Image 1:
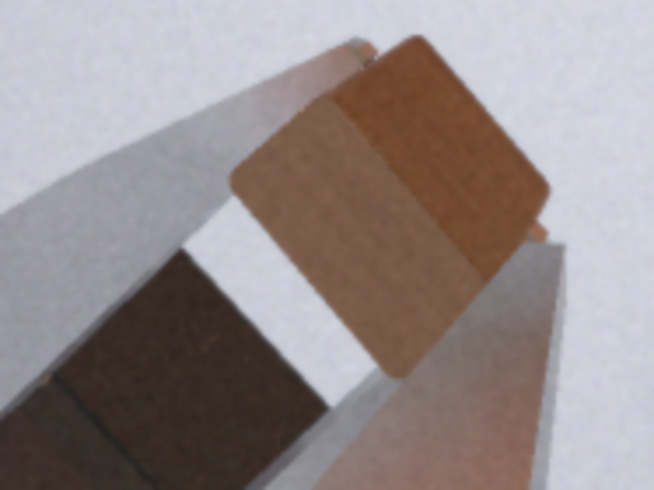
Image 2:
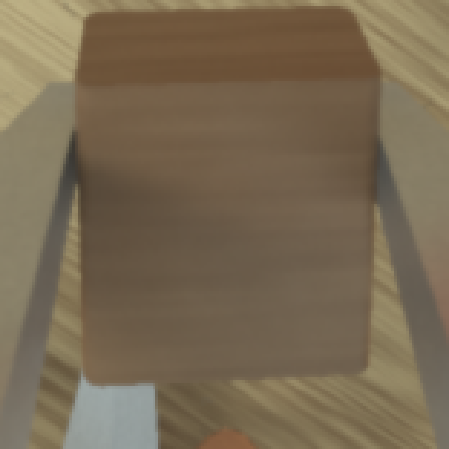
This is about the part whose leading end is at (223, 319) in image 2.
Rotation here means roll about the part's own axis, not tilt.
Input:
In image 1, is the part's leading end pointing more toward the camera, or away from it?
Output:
toward
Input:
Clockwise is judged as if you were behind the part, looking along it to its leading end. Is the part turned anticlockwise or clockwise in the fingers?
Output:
anticlockwise
